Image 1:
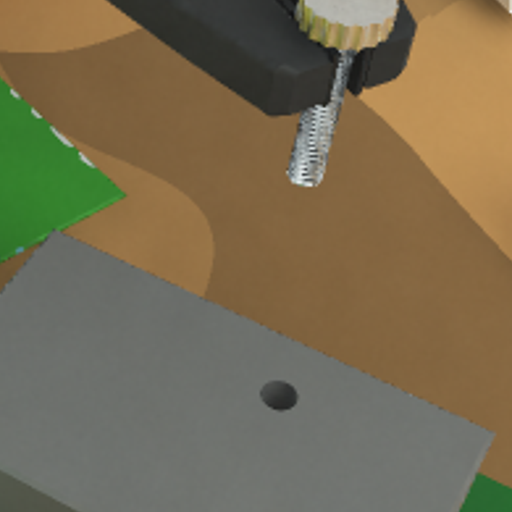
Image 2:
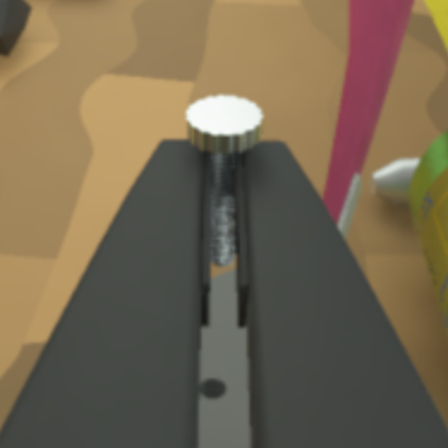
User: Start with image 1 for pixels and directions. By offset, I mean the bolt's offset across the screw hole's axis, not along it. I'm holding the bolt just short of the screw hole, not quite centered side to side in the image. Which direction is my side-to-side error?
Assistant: Leftward.

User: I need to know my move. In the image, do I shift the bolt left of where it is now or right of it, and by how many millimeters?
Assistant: Right of it, 4 mm

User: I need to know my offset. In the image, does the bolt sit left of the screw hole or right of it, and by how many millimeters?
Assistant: Left of it, 4 mm

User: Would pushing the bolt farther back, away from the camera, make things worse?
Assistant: Yes
